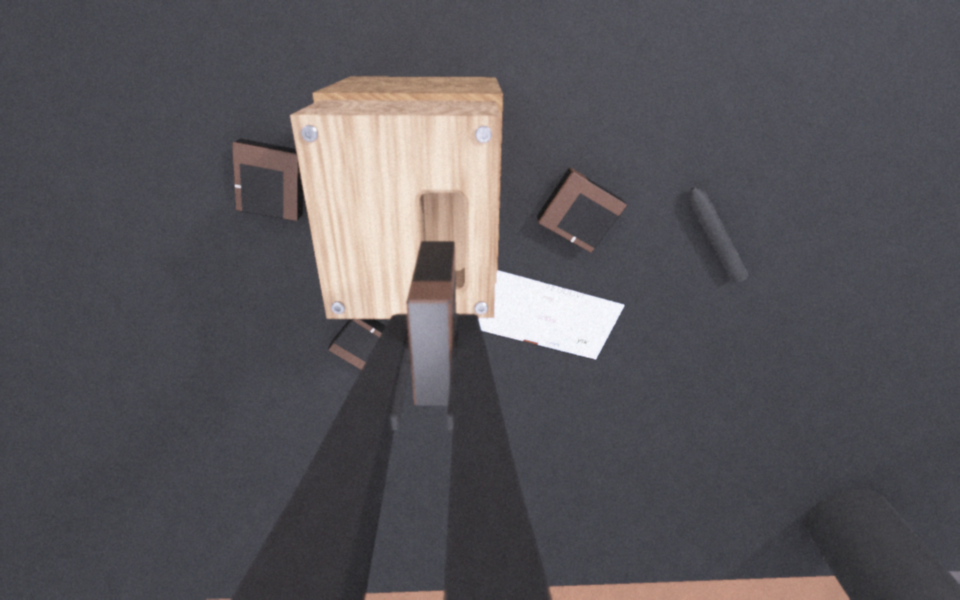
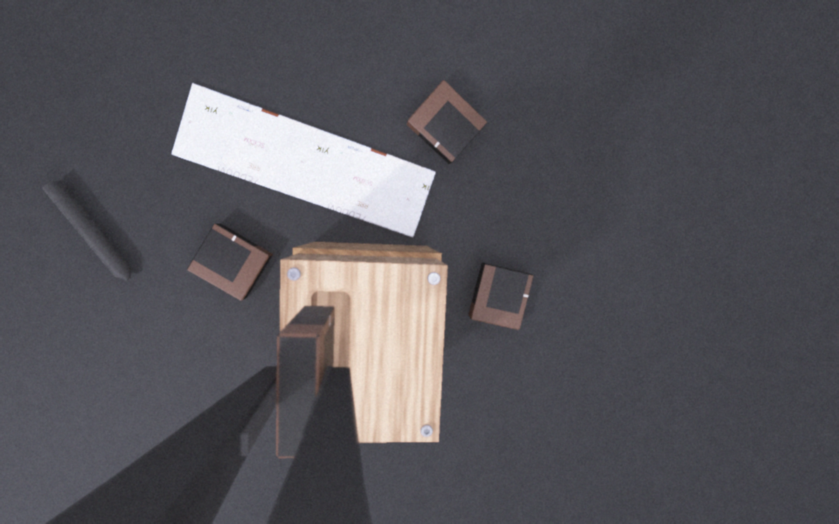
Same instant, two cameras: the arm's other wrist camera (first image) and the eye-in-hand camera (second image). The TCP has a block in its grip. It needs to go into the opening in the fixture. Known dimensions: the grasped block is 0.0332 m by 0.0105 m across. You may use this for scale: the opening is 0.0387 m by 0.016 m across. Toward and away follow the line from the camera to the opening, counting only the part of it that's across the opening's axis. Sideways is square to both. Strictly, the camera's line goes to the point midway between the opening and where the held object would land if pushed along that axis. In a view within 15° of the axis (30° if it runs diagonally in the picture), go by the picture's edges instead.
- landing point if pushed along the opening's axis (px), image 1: (444, 252)
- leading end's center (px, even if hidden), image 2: (318, 352)
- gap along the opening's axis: 28.0 mm
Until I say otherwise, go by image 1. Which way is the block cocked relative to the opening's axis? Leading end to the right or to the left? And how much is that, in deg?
0.1° right
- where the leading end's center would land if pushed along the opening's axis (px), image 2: (328, 331)
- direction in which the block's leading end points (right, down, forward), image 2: [-0.08, -0.10, 0.99]
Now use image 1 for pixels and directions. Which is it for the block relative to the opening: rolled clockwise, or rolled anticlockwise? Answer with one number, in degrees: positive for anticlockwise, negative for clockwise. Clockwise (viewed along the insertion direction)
0.0
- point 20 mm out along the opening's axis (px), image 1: (439, 269)
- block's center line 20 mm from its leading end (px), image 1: (435, 321)
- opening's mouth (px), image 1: (442, 245)
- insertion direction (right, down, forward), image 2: [-0.08, -0.10, 0.99]
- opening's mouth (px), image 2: (329, 338)
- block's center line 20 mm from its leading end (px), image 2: (308, 373)
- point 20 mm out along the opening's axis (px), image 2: (322, 353)
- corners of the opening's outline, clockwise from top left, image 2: (310, 291), (350, 292), (348, 383), (308, 383)
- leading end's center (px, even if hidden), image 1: (439, 288)
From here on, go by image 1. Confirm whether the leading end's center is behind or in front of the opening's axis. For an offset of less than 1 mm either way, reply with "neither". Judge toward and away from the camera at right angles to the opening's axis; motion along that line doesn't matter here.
behind
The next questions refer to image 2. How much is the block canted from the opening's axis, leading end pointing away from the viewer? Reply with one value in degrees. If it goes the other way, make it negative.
0.0
